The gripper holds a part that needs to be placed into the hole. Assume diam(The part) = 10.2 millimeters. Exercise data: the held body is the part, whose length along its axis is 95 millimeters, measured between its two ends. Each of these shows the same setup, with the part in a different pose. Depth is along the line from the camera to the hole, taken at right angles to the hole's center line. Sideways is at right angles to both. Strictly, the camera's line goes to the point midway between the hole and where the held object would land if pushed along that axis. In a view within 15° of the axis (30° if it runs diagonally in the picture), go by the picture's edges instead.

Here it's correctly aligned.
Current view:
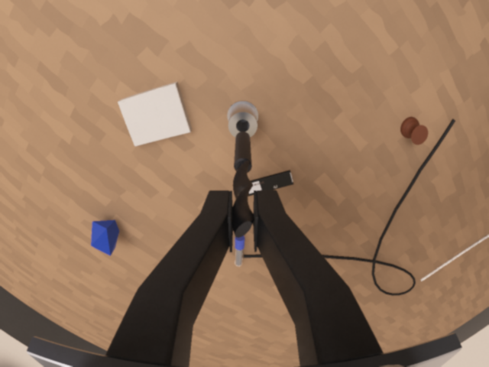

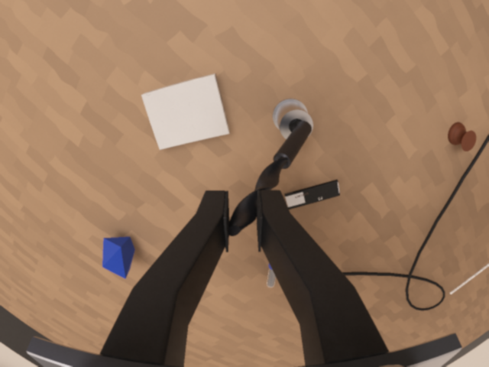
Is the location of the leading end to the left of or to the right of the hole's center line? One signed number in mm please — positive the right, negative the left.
5
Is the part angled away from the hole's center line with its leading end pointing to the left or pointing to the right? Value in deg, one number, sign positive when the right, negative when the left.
28
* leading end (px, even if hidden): (304, 127)
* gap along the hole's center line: 2 mm

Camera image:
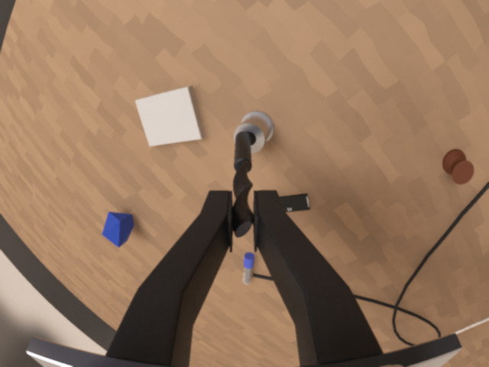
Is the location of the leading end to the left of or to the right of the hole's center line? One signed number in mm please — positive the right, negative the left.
-4
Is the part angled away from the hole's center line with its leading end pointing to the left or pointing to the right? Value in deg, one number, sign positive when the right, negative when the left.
-16
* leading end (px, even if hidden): (242, 137)
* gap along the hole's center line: 3 mm

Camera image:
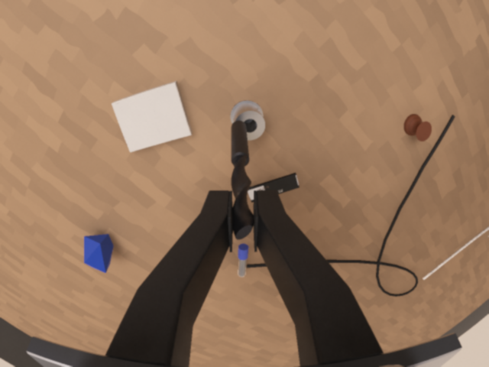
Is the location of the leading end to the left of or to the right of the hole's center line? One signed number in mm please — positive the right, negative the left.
-8
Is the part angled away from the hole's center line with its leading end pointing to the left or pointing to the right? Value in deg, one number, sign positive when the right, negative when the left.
5
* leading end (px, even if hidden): (238, 126)
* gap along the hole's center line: 12 mm

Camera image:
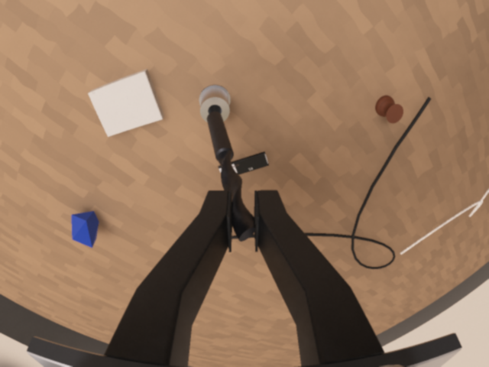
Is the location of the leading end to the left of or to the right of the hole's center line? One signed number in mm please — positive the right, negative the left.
-1
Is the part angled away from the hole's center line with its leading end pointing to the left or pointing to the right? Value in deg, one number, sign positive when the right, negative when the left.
-7
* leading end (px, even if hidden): (214, 117)
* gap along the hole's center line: 29 mm

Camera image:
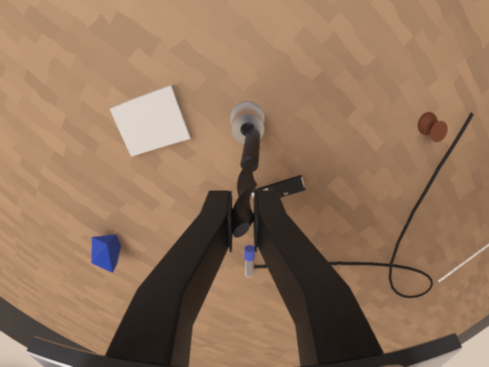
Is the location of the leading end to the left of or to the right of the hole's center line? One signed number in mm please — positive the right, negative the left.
3
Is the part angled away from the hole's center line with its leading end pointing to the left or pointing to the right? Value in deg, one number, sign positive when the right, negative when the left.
5
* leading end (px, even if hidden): (253, 134)
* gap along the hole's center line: 2 mm

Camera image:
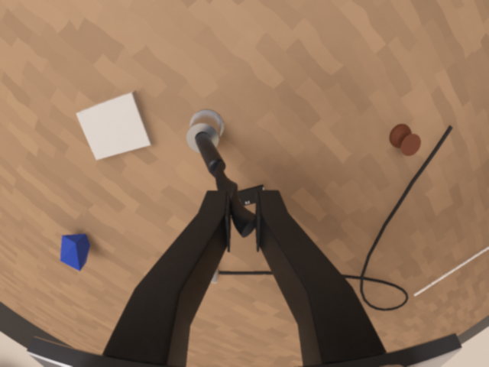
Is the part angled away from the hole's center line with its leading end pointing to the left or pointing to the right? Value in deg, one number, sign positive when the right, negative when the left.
-18
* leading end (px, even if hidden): (202, 139)
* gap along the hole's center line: 1 mm
